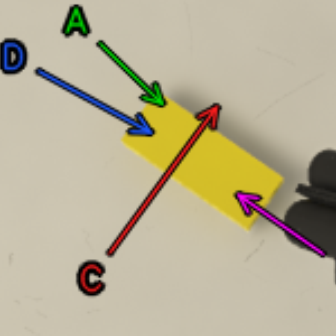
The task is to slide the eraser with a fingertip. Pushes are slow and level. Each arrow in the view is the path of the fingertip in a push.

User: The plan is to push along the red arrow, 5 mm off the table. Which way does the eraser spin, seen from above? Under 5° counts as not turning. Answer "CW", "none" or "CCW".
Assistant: CW
